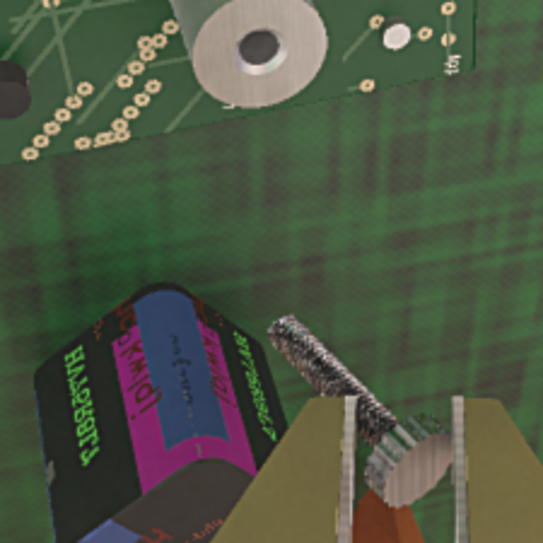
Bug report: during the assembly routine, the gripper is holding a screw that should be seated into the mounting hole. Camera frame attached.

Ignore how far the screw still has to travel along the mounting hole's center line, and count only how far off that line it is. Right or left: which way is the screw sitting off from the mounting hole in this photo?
left
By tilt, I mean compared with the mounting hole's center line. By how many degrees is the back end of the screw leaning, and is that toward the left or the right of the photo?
20.0°, toward the right.
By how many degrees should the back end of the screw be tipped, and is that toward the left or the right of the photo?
20.0°, toward the left.
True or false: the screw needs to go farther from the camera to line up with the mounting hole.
False
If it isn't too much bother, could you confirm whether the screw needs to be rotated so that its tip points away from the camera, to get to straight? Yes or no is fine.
Yes
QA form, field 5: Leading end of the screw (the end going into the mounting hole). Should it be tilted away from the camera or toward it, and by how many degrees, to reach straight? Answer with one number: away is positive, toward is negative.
4.6°
